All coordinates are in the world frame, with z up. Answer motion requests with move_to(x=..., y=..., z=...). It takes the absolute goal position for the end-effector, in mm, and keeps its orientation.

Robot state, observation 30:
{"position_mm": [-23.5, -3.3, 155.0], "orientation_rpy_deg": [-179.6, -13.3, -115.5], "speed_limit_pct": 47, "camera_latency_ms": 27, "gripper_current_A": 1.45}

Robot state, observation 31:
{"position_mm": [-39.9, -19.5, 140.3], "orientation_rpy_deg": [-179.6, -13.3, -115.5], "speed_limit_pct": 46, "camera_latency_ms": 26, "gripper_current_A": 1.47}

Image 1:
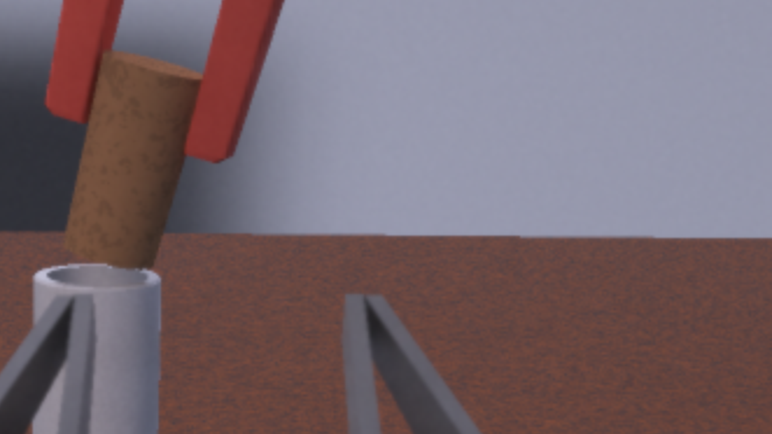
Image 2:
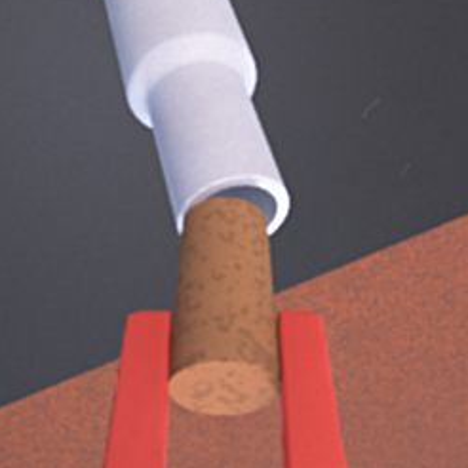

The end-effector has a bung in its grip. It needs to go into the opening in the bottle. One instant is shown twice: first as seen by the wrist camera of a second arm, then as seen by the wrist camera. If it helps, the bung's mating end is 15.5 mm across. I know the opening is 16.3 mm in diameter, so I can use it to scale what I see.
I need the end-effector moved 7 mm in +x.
move_to(x=-32.9, y=-19.5, z=140.3)

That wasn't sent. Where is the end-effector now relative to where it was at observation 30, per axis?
[-16.4, -16.2, -14.7]
